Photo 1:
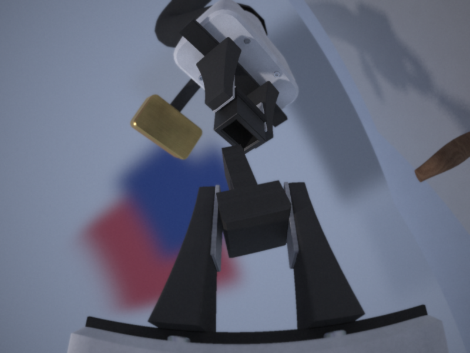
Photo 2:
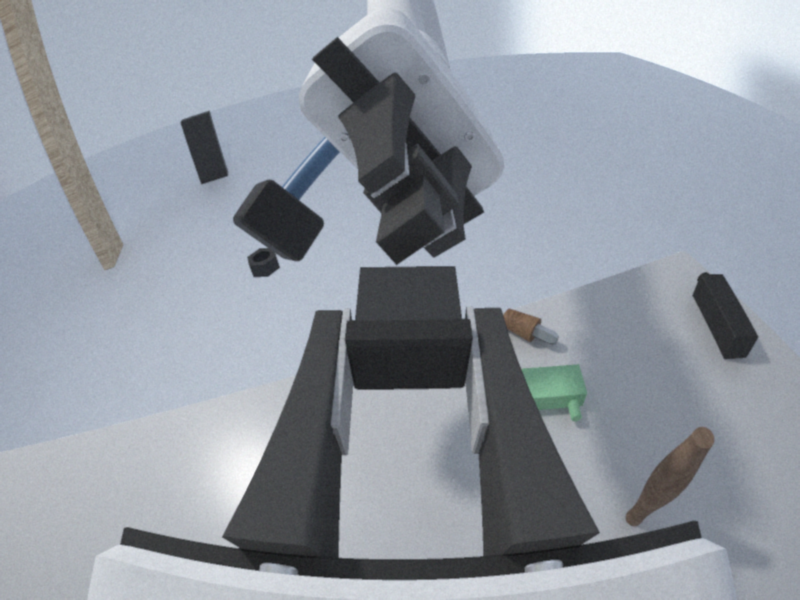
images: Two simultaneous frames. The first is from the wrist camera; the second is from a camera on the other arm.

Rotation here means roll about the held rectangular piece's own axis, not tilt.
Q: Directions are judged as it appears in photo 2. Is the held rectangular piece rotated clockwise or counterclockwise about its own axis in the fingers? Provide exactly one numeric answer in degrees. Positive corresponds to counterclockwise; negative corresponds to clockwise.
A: 0
